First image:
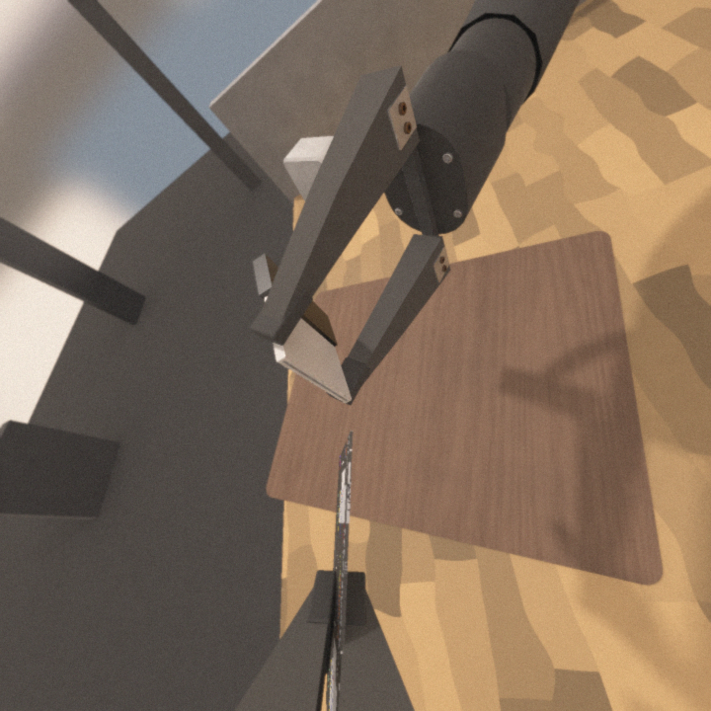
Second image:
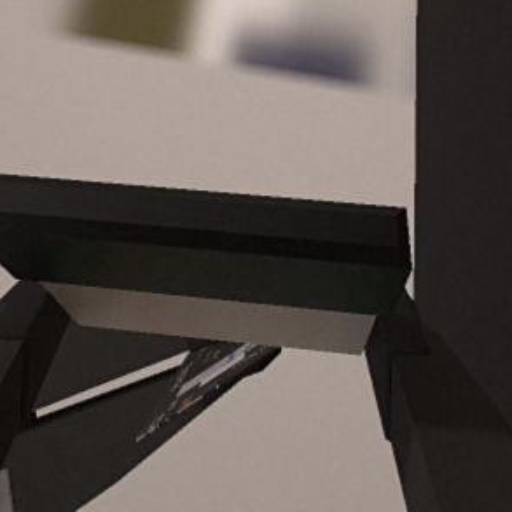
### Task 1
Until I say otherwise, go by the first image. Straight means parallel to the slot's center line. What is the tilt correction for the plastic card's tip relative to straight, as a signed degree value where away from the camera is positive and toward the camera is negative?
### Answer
+7°
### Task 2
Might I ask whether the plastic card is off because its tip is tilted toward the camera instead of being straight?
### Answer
Yes
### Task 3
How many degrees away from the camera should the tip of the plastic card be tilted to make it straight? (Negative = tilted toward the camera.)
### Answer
7°
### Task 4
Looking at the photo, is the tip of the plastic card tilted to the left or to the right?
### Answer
To the right.
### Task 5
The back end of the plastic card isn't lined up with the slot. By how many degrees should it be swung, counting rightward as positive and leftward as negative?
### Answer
+19°
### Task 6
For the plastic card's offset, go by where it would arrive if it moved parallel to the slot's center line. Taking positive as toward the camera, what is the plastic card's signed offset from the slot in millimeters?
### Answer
-2.3 mm
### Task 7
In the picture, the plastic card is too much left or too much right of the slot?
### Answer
Too much right
